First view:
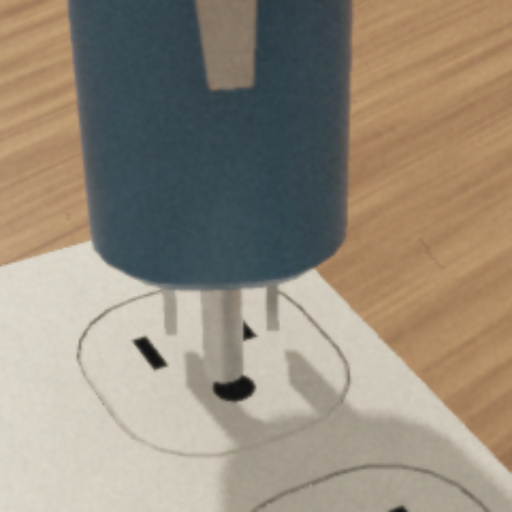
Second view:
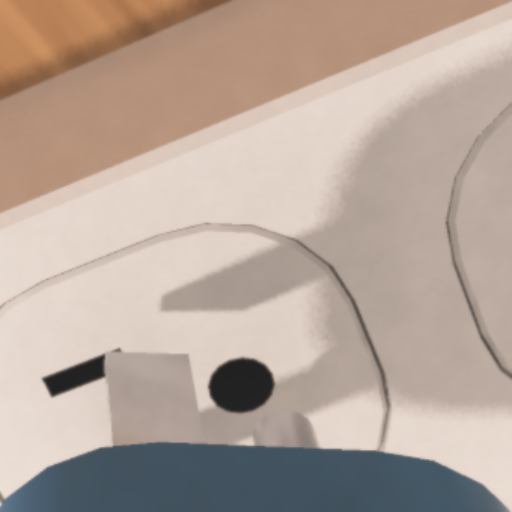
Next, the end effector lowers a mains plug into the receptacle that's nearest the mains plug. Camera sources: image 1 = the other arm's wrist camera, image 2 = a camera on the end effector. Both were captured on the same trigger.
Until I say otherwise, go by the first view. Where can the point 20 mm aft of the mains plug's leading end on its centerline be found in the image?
(217, 206)

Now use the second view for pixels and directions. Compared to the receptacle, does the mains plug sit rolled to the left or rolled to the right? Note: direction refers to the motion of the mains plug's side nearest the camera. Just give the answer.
Right

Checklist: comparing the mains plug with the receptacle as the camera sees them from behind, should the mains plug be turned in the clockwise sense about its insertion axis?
No

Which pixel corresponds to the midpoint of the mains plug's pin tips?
(206, 428)

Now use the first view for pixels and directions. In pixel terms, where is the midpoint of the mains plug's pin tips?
(222, 344)

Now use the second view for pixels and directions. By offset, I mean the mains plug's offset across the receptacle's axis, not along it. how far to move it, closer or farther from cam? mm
farther, 1 mm

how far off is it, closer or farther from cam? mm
closer, 1 mm

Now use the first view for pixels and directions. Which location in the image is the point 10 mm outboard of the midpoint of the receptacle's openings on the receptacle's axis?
(211, 297)

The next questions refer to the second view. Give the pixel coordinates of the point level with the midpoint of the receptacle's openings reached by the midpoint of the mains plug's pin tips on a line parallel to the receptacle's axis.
(198, 398)

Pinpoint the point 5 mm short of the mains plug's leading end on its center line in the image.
(214, 469)

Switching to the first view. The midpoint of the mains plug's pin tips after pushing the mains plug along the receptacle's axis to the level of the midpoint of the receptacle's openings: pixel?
(223, 370)

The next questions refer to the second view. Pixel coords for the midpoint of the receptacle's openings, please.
(173, 410)

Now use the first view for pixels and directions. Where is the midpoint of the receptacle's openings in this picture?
(212, 360)

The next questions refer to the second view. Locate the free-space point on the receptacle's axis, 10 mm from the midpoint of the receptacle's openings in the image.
(191, 489)

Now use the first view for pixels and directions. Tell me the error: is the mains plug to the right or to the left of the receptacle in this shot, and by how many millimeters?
To the right, 1 millimeter

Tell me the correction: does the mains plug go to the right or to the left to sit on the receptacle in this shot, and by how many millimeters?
To the left, 1 millimeter
